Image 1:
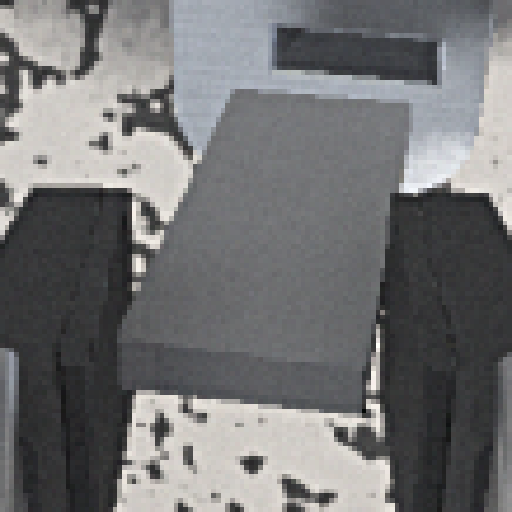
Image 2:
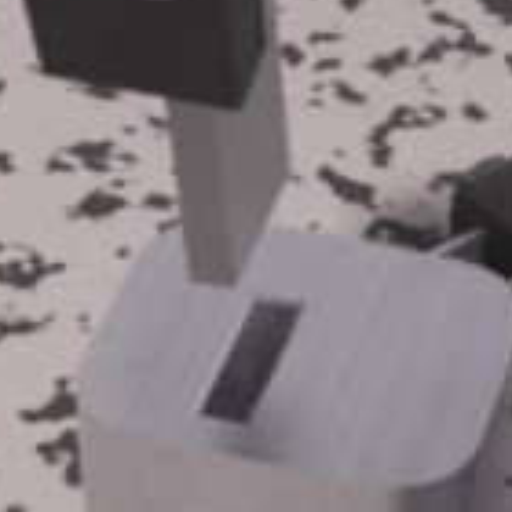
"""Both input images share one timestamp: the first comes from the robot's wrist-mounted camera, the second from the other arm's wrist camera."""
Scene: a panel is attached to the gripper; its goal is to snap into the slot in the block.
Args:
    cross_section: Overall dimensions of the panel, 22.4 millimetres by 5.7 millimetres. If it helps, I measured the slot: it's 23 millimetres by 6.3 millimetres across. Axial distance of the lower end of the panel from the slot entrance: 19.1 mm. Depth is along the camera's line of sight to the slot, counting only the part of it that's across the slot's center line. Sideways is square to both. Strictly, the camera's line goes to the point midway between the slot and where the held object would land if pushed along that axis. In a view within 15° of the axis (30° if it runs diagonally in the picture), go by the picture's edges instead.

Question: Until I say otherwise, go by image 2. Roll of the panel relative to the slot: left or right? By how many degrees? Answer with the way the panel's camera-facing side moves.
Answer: 0°
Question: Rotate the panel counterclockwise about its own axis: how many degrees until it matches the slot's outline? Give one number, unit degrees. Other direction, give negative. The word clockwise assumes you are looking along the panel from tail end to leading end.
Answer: 0
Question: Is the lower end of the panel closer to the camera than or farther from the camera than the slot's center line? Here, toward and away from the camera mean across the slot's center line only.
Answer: Farther
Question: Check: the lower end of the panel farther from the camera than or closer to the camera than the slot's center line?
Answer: Farther
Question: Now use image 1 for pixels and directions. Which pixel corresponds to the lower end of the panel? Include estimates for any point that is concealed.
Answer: (321,115)
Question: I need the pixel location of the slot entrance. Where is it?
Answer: (355,56)
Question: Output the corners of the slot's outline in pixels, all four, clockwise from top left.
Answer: (275,28), (440,42), (436,85), (274,70)
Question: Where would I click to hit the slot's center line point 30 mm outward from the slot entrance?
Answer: (316,138)
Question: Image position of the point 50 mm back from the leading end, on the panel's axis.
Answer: (246,355)
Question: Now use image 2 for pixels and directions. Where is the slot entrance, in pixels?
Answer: (250,356)
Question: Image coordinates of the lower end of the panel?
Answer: (241,226)
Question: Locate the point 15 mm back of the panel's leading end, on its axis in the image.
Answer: (230,125)
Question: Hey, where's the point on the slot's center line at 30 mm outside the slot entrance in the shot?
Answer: (249,160)
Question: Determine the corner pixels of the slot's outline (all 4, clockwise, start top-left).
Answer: (254,295), (301,305), (246,421), (197,411)
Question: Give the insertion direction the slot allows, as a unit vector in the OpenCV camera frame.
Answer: [-0.01, 0.72, 0.69]
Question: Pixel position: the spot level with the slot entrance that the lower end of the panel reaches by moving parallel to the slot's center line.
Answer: (242,348)
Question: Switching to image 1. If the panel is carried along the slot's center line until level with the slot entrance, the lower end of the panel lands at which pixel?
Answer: (345,65)
